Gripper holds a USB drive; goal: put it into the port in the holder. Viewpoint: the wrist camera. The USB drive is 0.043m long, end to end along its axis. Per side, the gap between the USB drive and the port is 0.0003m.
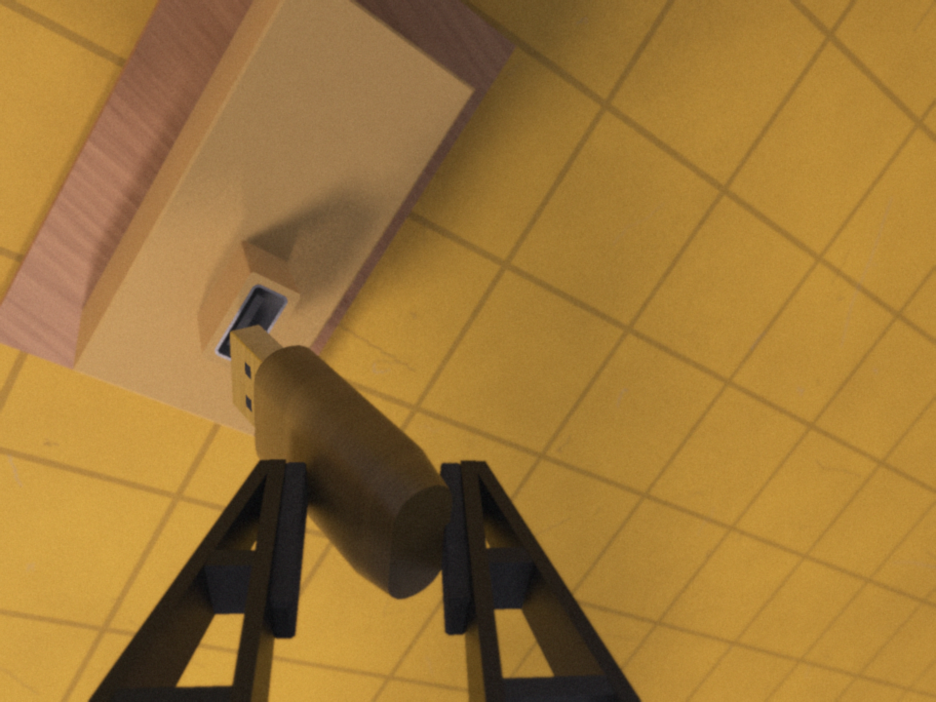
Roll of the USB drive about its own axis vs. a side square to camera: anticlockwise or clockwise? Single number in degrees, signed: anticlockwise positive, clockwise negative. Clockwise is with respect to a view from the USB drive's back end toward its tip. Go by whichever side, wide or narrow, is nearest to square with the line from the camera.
-35
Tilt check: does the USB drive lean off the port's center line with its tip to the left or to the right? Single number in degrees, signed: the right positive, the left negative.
-18
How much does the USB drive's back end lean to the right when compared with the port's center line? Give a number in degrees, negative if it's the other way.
+18
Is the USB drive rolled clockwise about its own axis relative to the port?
no
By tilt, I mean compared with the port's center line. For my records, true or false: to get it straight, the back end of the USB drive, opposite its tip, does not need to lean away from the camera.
True
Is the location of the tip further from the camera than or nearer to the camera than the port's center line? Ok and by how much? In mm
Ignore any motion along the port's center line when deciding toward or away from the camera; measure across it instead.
0 mm
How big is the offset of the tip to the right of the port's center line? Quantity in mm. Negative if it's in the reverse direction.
-2
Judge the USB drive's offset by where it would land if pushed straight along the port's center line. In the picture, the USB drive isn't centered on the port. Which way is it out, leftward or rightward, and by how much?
Leftward, 2 mm
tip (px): [245, 364]
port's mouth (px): [251, 325]
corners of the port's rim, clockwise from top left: [256, 285], [286, 299], [246, 364], [216, 352]
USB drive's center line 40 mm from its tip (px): [404, 527]
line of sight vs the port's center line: 26 degrees
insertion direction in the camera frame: [-0.33, -0.45, 0.83]
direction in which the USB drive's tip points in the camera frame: [-0.62, -0.44, 0.65]
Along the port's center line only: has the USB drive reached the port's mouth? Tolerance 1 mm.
no
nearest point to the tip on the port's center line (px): [261, 363]
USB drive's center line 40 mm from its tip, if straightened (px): [287, 548]
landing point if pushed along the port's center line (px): [236, 326]
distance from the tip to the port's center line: 2 mm
